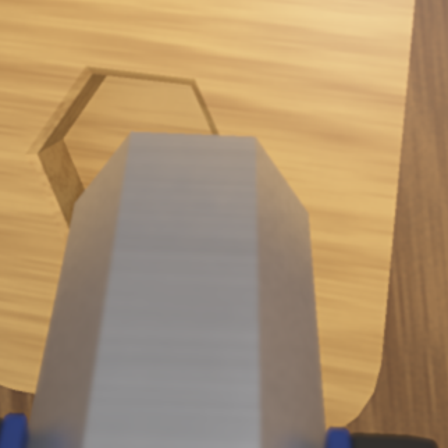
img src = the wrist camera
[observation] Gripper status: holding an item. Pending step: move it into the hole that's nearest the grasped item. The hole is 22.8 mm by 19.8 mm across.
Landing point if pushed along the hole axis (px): (215, 175)
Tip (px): (191, 208)
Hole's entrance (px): (130, 169)

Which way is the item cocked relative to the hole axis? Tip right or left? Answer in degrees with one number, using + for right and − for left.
-7

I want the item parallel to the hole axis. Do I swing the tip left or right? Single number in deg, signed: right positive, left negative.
7

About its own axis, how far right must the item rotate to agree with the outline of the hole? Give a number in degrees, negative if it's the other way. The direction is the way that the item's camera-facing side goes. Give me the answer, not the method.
0

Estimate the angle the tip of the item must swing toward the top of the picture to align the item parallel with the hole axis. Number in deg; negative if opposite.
-33

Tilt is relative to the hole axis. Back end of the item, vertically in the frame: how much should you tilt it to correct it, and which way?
33°, up
